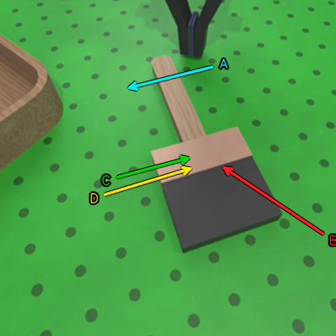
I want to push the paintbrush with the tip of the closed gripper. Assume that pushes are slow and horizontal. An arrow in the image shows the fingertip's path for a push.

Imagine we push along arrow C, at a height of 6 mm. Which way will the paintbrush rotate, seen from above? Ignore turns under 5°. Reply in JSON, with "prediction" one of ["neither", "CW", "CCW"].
{"prediction": "neither"}
